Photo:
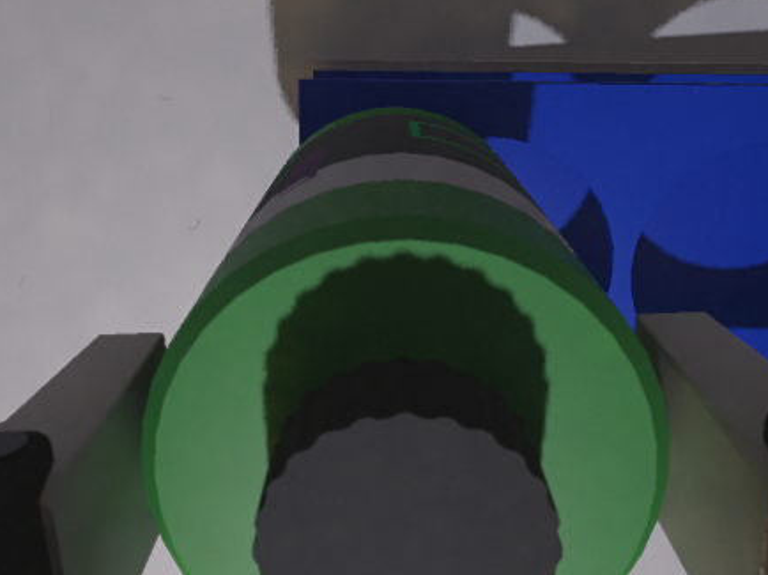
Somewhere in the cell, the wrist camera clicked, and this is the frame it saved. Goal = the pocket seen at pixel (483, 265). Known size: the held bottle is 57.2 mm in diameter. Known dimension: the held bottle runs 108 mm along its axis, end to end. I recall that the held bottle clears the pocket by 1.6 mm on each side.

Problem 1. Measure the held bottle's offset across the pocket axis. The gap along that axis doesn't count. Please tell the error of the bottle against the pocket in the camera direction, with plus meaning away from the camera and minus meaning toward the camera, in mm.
-13.2 mm
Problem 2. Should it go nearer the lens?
No
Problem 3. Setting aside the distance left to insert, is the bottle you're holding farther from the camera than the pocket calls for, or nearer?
Nearer
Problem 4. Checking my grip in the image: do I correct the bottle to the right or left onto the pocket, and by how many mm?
Right, 19.0 mm
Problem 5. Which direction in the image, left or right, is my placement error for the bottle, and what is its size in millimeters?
Left, 19.0 mm
